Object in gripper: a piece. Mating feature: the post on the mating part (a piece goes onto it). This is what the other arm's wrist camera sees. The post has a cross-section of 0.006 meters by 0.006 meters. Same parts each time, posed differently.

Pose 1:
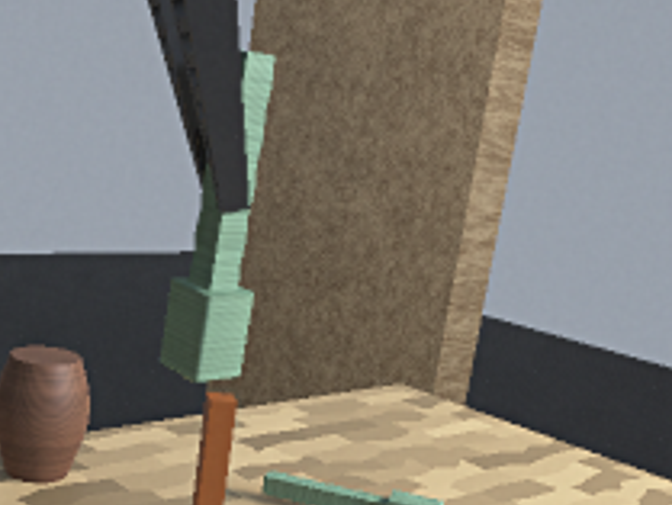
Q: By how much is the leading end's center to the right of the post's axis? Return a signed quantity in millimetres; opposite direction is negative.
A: -5.7
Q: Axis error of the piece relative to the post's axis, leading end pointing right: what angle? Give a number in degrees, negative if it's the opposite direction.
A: -2
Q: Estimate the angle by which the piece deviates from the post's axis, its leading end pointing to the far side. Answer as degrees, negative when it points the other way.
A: 3
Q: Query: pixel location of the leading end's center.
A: (199, 369)
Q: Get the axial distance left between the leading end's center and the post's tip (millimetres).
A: 3.7

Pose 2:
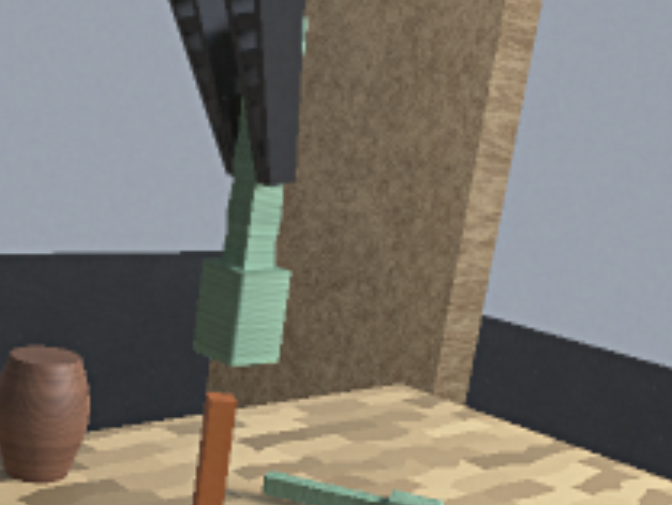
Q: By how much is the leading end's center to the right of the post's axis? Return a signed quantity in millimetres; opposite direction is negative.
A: 1.8
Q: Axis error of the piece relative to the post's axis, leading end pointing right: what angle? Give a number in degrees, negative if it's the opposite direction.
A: 0
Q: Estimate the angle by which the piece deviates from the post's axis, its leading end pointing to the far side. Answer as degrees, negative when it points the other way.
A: 1
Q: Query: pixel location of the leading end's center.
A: (235, 356)
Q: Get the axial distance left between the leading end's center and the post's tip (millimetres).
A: 11.0

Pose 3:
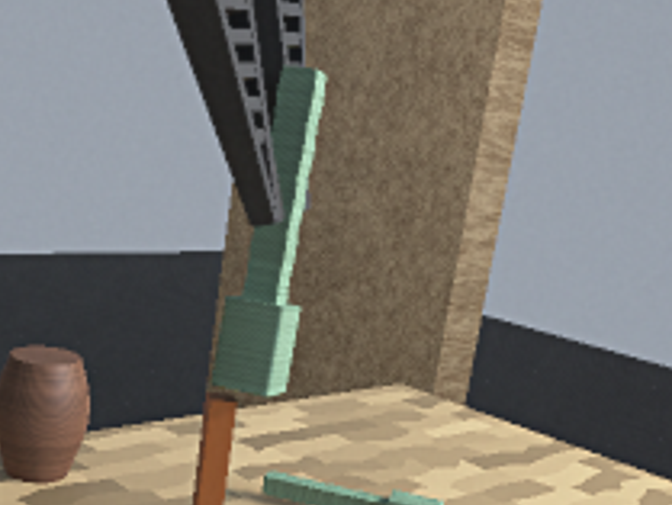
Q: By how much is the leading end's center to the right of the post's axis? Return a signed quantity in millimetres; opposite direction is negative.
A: 5.7
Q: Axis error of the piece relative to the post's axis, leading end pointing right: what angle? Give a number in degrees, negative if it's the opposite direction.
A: -2
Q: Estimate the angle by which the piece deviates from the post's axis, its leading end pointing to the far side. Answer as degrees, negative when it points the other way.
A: -8
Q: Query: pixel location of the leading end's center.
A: (248, 388)
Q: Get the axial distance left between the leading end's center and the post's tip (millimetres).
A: 2.2

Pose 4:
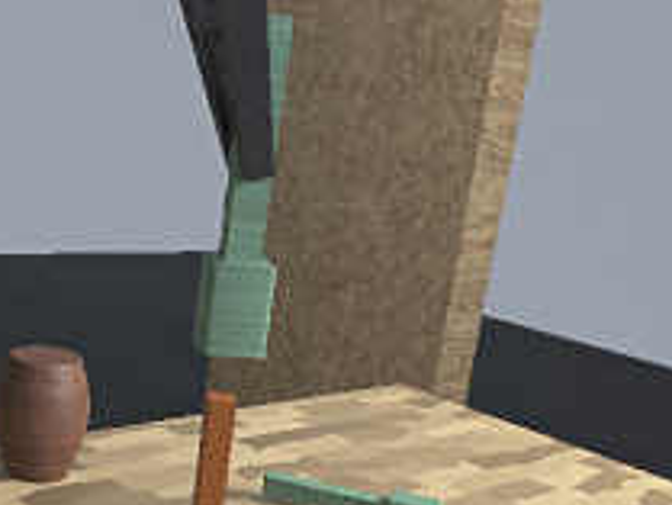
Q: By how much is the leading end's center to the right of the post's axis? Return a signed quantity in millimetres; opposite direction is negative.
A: 0.0
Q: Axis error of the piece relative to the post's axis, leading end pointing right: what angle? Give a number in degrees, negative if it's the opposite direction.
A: 0
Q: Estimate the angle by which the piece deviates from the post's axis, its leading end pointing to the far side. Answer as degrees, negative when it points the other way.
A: 0
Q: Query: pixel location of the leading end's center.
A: (227, 349)
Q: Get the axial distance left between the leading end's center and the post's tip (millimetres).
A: 11.0
